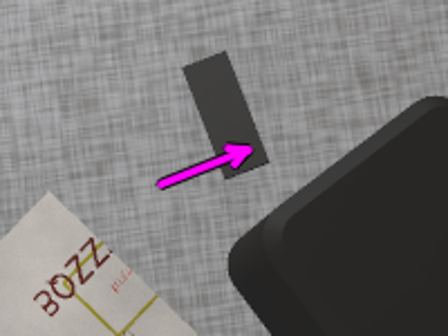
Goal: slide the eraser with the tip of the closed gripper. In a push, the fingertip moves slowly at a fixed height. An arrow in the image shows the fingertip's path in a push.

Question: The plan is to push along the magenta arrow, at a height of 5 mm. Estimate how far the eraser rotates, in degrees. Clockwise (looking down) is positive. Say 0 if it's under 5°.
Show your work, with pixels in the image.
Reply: The push goes from (160, 184) to (247, 149).
In the image, it goes mostly right.
The center of mass is at (225, 115).
The push's line passes below the center of mass.
Pushing right, below the center of mass, turns it counterclockwise.
Answer: -33
